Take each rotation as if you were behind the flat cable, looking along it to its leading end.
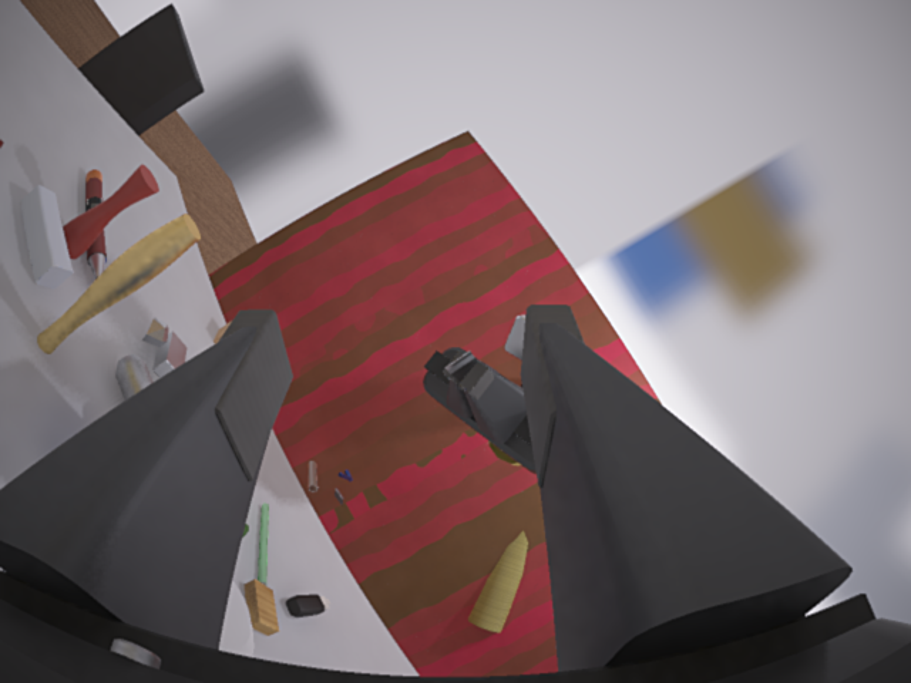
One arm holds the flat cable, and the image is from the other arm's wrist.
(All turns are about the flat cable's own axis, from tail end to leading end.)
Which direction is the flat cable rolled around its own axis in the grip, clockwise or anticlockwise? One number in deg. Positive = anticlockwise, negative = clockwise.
19.7
